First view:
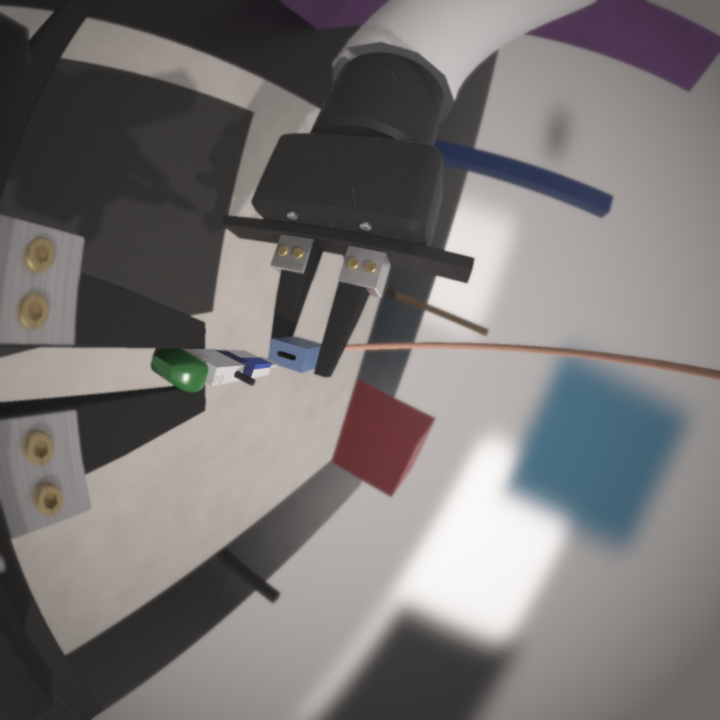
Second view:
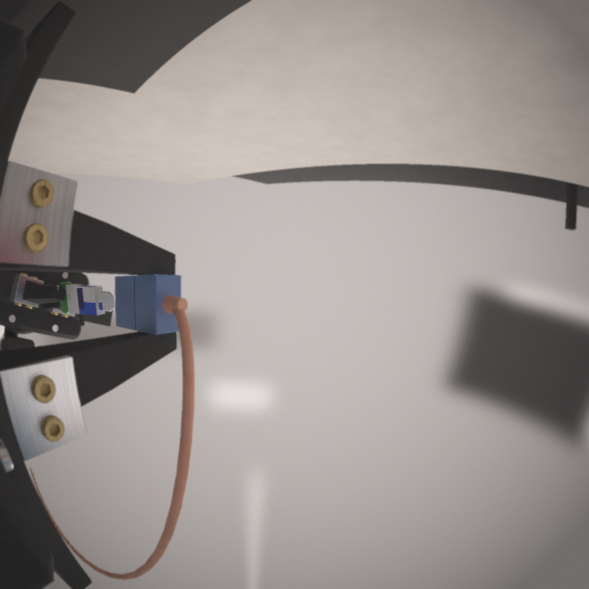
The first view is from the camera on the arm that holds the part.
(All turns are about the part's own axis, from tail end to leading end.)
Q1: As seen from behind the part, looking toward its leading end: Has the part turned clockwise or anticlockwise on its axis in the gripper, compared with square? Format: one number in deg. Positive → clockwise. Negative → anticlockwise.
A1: 21

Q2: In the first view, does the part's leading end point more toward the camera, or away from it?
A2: away

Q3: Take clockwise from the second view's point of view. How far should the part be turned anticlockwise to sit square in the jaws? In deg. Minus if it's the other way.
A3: -21

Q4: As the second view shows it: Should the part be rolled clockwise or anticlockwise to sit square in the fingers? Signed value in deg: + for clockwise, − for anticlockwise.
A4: 21
